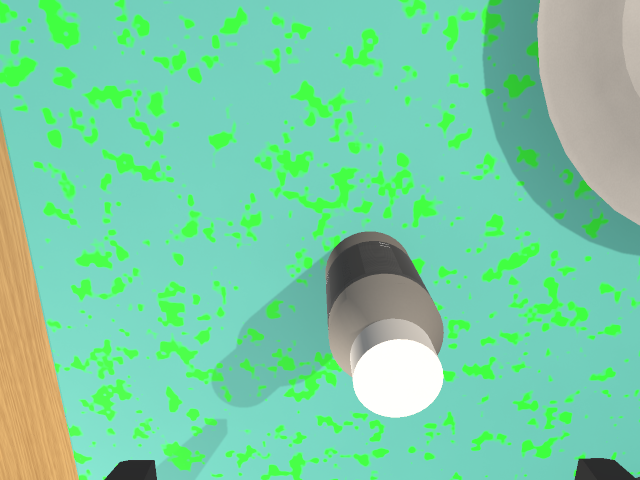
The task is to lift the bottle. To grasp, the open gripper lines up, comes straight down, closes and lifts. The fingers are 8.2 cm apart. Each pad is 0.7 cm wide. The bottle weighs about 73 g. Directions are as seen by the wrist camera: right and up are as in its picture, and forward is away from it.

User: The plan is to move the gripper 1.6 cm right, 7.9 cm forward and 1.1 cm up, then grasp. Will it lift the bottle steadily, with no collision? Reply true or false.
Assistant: true
